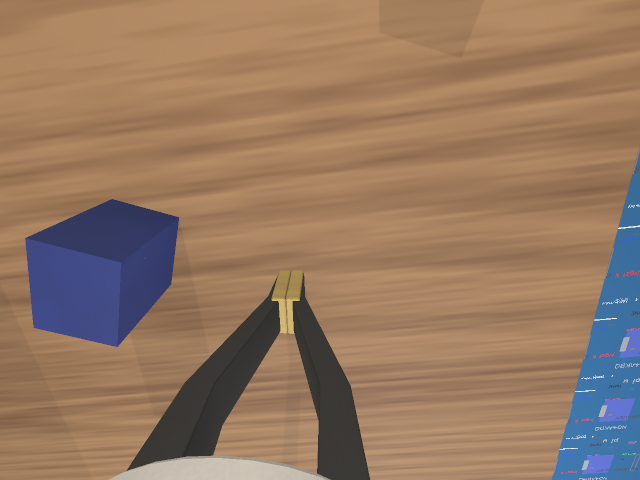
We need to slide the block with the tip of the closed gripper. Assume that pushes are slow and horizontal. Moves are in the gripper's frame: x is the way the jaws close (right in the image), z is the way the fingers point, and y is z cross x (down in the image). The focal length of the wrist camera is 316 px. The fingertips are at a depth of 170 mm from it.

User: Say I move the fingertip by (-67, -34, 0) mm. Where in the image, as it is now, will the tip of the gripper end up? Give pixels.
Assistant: (154, 227)

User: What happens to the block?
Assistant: It slides, and turns counterclockwise by about 30° (seen from above).

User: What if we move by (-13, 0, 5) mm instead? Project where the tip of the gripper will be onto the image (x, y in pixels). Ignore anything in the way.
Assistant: (270, 281)

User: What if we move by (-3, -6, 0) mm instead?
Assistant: (286, 277)
